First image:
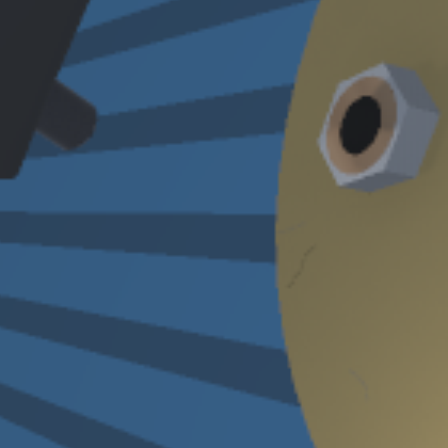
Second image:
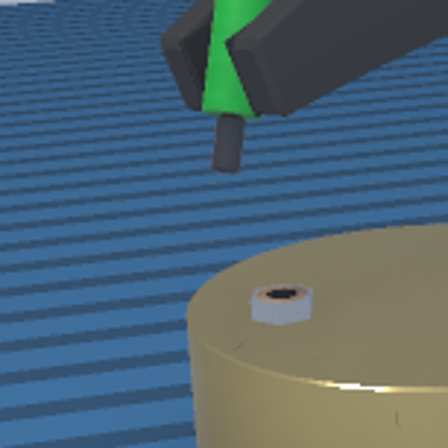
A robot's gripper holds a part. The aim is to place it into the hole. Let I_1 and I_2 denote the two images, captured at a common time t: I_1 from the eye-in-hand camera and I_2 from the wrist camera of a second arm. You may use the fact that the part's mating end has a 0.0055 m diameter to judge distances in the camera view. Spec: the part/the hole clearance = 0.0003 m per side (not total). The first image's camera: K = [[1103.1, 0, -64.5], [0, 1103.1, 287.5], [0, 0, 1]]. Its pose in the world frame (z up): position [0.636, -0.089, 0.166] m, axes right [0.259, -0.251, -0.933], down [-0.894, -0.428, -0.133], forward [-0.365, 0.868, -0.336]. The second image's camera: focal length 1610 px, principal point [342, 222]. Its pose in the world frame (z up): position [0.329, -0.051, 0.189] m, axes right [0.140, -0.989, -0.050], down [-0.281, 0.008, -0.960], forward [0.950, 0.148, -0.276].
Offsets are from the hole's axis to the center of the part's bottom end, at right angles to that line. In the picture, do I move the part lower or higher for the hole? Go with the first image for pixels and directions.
Move it higher in the picture.
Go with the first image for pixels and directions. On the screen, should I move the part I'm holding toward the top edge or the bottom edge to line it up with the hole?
top
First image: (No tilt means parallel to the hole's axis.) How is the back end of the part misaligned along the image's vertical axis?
Tilted up
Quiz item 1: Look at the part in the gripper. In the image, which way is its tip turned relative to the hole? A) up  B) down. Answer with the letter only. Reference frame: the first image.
B
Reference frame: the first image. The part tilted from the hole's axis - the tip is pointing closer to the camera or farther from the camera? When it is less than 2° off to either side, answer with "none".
farther
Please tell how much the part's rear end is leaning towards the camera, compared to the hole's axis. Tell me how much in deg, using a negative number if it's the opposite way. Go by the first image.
11
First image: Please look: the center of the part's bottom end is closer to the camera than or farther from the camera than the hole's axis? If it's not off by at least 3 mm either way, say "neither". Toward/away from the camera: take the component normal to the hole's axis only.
farther
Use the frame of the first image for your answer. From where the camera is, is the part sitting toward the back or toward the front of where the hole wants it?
back
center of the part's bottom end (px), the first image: [82, 130]
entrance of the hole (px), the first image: [360, 125]
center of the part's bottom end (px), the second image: [224, 173]
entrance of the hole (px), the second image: [282, 294]
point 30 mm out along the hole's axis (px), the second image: [272, 144]
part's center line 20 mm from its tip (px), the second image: [238, 67]
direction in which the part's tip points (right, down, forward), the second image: [-0.12, 0.99, -0.05]
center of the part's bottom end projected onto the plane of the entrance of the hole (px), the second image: [234, 307]
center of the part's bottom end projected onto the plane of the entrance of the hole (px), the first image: [291, 172]
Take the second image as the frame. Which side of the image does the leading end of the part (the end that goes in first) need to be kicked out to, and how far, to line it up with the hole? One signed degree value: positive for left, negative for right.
-11°
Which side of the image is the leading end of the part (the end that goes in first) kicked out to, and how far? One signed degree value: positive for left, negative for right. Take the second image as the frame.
11°
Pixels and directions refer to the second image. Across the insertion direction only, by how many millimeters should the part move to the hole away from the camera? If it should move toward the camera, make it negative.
+6.2 mm
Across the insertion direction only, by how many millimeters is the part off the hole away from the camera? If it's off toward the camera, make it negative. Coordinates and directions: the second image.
-6.2 mm
